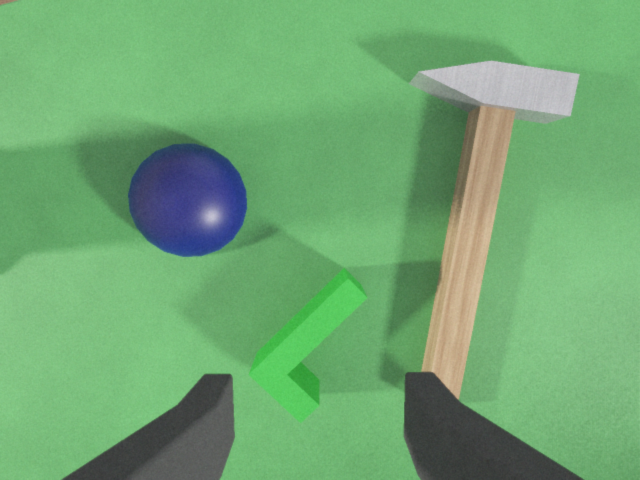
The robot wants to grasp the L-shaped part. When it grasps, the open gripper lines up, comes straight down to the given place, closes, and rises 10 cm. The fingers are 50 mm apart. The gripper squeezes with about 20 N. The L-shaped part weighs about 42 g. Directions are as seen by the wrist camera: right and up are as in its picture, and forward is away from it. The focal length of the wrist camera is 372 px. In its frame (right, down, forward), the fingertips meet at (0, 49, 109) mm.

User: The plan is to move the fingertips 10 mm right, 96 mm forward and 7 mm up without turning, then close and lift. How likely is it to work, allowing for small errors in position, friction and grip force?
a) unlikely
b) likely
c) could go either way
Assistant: c
